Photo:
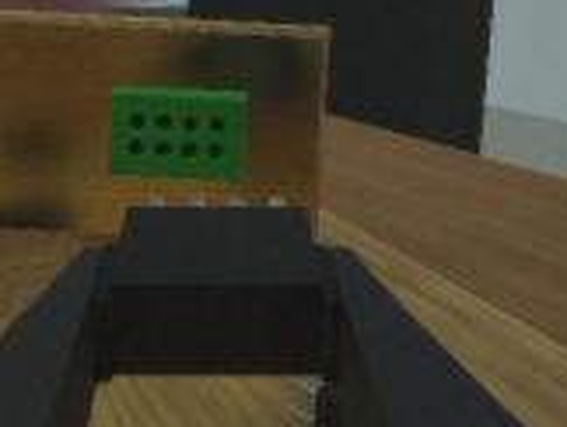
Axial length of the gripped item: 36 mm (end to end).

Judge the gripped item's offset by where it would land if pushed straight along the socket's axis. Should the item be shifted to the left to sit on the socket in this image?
Yes

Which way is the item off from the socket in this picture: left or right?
right

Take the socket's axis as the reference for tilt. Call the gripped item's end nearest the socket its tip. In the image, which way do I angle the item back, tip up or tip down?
Tip down

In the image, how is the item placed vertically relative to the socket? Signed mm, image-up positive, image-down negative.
+3.5 mm

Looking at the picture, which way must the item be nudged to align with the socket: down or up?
Down
